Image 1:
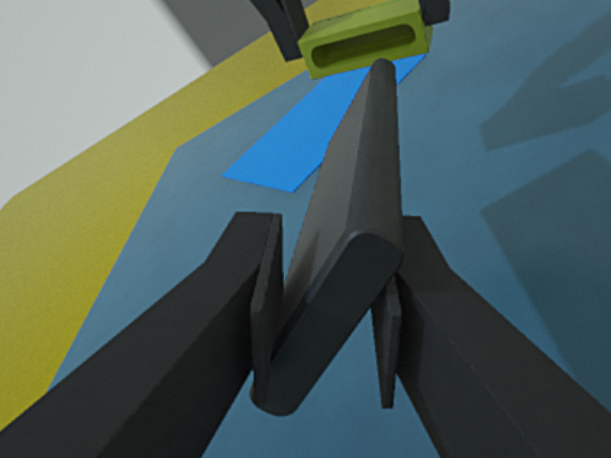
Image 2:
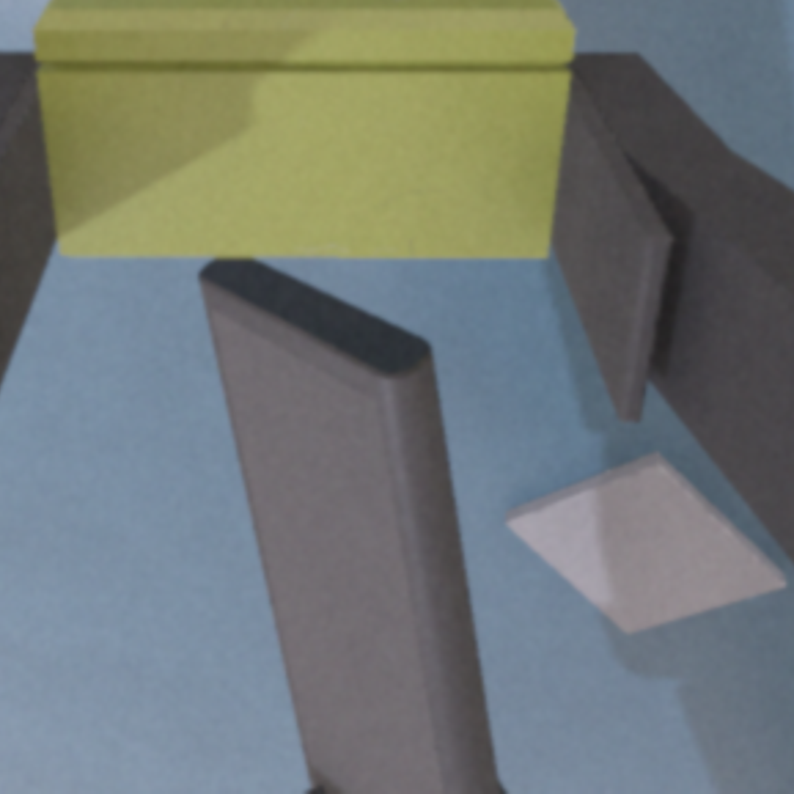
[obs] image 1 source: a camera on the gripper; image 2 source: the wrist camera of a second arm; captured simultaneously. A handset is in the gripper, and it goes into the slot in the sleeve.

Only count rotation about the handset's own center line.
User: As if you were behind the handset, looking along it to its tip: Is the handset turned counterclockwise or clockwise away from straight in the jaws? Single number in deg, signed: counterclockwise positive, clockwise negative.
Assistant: -26
